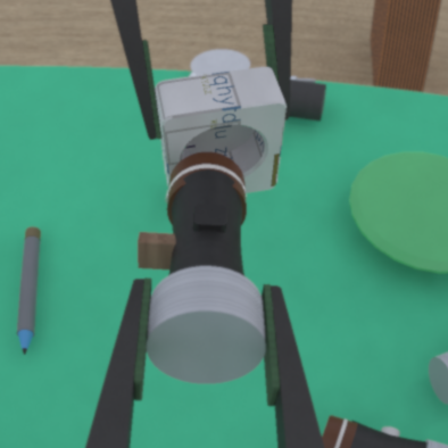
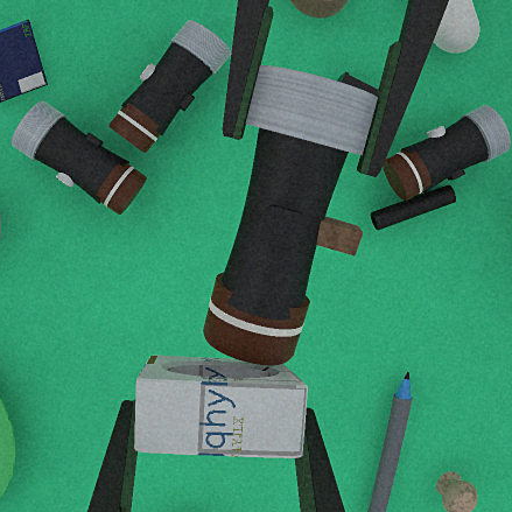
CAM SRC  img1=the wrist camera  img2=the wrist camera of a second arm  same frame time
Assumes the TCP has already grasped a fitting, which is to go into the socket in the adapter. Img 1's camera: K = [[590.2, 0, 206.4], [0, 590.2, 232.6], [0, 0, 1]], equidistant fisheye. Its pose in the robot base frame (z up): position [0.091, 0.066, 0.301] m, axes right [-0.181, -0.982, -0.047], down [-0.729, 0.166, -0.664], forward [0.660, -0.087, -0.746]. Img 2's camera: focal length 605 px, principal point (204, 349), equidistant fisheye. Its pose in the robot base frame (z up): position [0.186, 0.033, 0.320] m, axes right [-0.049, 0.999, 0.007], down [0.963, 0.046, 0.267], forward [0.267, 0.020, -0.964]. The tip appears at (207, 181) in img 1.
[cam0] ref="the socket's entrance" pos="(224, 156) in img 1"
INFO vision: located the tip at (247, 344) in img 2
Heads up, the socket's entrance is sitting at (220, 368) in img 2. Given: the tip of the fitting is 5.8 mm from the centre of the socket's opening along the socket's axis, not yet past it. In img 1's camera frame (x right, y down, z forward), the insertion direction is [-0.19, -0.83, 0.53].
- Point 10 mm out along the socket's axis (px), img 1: (231, 180)
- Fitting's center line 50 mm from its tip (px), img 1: (206, 299)
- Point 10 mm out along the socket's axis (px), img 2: (222, 327)
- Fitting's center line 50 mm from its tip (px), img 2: (301, 148)
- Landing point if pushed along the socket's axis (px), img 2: (246, 367)
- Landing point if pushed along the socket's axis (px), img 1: (203, 167)
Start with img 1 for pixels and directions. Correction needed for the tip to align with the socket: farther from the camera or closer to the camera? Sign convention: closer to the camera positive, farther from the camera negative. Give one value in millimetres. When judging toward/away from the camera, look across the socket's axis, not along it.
+3
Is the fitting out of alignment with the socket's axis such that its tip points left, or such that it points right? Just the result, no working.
Right
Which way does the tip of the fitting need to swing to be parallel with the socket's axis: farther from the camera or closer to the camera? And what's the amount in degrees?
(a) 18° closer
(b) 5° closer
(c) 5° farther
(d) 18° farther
a
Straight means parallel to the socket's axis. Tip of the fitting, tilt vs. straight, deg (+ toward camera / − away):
-18°
